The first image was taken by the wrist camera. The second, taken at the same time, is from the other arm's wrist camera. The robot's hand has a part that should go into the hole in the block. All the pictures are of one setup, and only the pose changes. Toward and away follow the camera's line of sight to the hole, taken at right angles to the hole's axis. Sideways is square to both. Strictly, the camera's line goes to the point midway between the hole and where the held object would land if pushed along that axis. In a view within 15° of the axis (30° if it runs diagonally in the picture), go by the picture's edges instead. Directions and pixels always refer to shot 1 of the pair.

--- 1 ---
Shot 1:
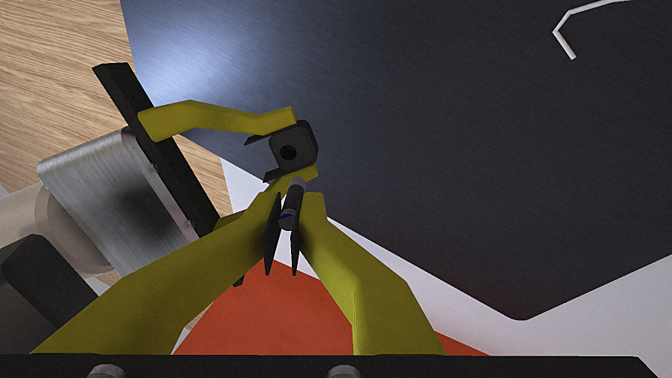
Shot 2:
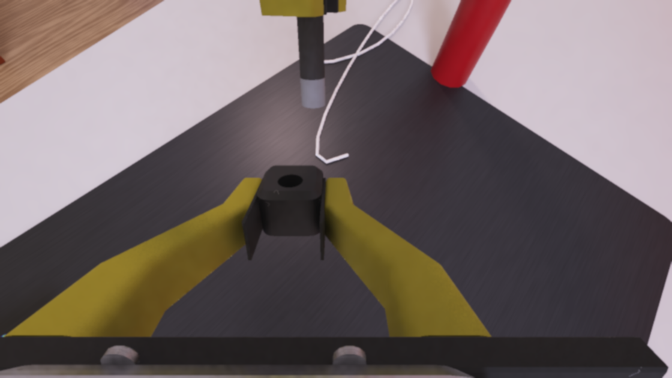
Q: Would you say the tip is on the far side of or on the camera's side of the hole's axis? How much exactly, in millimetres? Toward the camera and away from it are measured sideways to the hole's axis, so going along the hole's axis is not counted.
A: Far side, 3.6 mm

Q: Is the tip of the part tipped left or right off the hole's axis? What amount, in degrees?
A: 0°

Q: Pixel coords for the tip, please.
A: (298, 184)

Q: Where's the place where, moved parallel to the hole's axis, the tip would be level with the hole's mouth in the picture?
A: (302, 164)

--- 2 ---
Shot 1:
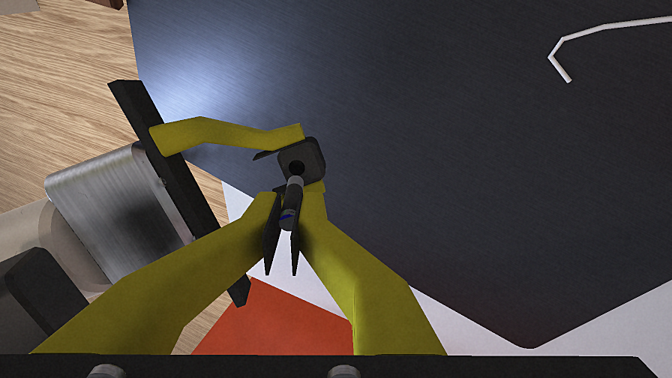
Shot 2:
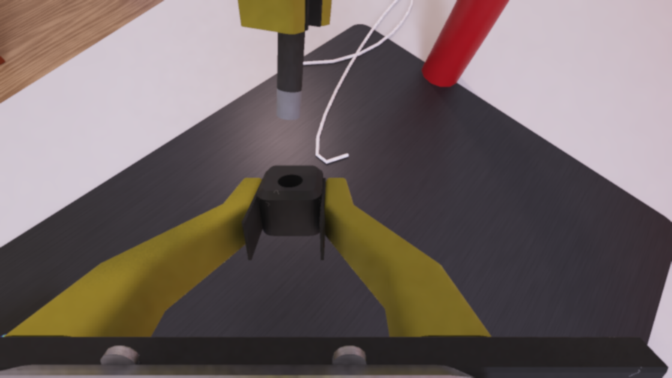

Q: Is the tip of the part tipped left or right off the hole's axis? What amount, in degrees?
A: Left, 4°

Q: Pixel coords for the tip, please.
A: (295, 182)

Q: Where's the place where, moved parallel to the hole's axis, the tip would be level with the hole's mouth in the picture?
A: (300, 168)

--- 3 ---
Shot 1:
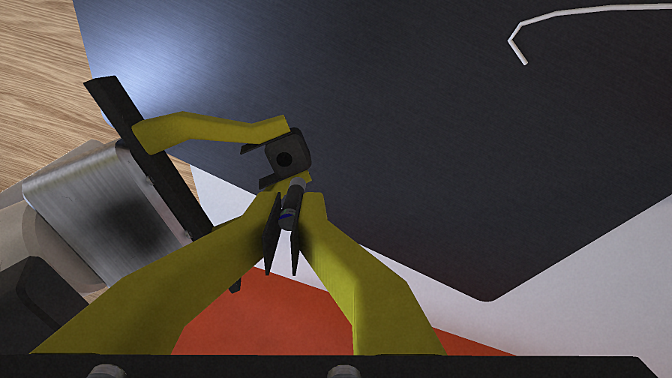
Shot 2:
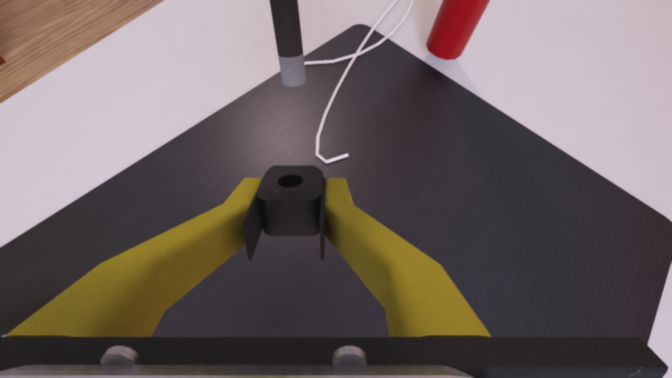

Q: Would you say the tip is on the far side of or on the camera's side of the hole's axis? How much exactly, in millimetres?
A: Far side, 0.5 mm

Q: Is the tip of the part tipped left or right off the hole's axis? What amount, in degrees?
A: Right, 7°

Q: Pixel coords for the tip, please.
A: (298, 184)

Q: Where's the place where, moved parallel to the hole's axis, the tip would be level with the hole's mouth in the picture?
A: (296, 160)
